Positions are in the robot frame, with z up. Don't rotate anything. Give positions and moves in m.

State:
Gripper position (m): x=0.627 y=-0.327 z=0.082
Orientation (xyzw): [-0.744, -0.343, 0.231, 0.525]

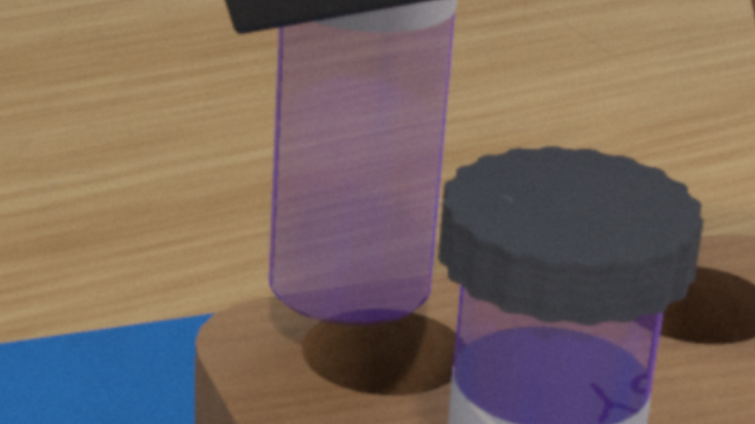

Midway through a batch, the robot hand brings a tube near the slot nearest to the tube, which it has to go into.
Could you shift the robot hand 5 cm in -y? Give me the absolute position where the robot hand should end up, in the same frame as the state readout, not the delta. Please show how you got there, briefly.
Now at x=0.627 y=-0.327 z=0.082
Move by x=0.000 y=-0.050 z=0.000
x: 0.627 + 0.000 = 0.627
y: -0.327 - 0.050 = -0.377
z: 0.082 + 0.000 = 0.082
Answer: x=0.627 y=-0.377 z=0.082

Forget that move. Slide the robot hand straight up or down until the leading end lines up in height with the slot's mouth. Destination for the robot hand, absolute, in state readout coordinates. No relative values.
x=0.627 y=-0.327 z=0.075
